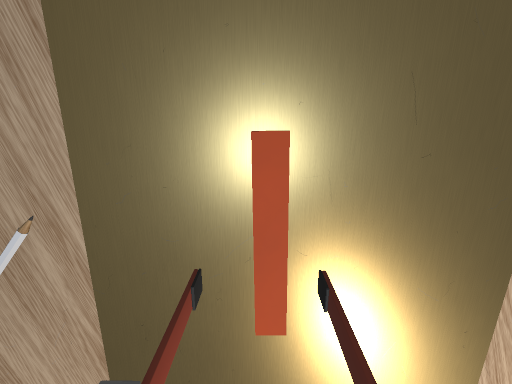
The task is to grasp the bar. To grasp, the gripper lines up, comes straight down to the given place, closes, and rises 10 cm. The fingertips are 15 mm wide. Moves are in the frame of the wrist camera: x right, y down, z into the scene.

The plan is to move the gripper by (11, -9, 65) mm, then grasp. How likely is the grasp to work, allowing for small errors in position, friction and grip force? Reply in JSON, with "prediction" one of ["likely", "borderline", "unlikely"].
{"prediction": "borderline"}
